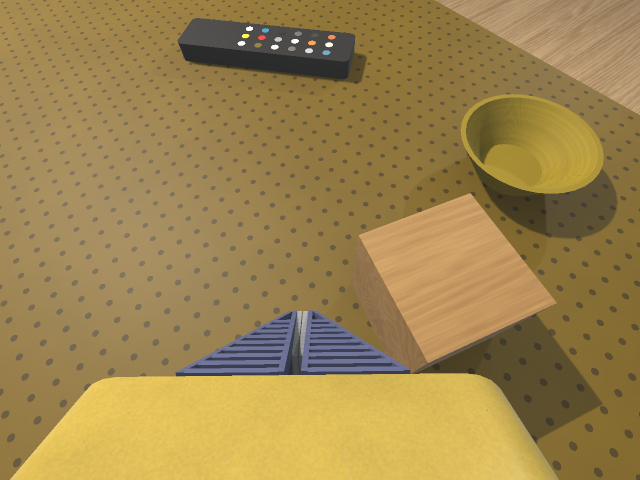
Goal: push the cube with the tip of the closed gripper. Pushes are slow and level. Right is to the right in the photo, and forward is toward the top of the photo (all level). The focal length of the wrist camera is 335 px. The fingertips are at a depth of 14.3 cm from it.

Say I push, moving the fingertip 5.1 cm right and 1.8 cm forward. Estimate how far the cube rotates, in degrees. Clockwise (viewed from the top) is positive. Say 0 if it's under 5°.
0

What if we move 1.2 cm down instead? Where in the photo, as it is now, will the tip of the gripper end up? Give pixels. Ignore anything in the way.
(305, 331)

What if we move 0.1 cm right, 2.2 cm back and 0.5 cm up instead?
(304, 379)
